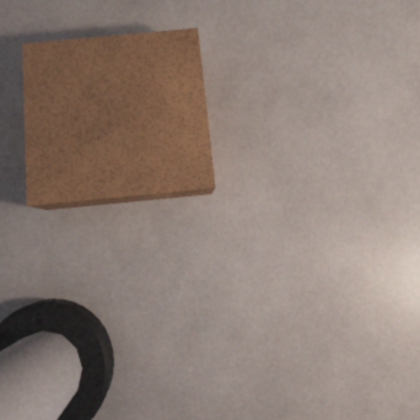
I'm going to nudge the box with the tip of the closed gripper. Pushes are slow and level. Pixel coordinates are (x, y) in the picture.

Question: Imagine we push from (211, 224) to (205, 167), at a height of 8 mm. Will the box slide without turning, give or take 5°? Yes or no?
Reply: No

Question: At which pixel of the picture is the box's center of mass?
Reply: (120, 121)
